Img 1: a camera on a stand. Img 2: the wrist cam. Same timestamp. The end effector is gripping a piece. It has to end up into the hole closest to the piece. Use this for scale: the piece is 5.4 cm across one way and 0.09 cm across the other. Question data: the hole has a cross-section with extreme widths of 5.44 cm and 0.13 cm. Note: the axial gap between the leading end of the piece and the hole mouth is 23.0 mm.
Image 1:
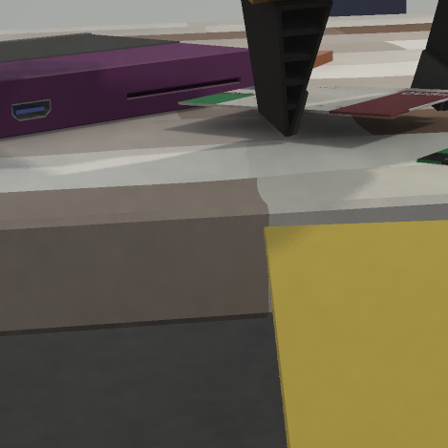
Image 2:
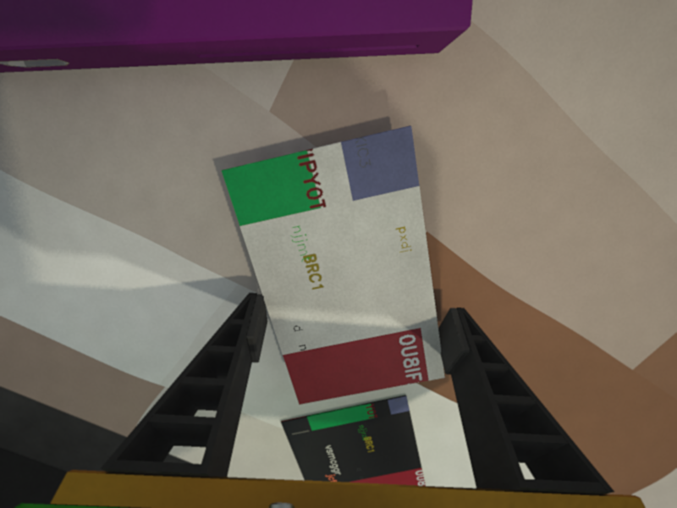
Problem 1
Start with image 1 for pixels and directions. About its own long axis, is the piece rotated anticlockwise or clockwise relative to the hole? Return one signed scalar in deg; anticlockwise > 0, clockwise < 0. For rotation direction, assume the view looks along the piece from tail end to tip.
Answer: 0
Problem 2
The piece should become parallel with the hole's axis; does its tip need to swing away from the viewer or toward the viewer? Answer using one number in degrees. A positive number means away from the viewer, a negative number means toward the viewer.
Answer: 10
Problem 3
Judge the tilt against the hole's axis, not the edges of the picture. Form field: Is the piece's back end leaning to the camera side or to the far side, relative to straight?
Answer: The back end leans 10° to the far side.
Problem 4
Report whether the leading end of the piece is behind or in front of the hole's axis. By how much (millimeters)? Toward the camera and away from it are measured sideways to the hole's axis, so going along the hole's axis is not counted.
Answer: 0 mm
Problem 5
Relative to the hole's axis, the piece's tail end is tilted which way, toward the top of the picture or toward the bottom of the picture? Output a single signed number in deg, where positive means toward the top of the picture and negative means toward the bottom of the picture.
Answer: 3
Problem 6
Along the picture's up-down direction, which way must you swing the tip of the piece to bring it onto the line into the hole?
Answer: Upward
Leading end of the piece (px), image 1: [226, 92]
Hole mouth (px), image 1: [186, 87]
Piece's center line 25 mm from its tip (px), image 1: [281, 95]
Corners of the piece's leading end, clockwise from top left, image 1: [180, 101], [268, 82], [268, 85], [180, 104]
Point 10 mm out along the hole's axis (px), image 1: [203, 89]
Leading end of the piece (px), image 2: [314, 148]
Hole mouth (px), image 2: [308, 51]
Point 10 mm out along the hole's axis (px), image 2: [311, 95]
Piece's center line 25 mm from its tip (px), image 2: [334, 233]
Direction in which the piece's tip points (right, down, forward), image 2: [-0.22, -0.92, -0.32]
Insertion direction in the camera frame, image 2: [-0.04, -0.94, -0.34]
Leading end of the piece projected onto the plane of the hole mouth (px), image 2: [308, 51]
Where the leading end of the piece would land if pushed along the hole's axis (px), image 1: [186, 88]
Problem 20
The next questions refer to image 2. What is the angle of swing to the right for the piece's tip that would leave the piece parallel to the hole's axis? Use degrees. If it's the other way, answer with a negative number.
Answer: 10
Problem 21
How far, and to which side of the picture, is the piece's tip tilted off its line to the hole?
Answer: 10° to the left
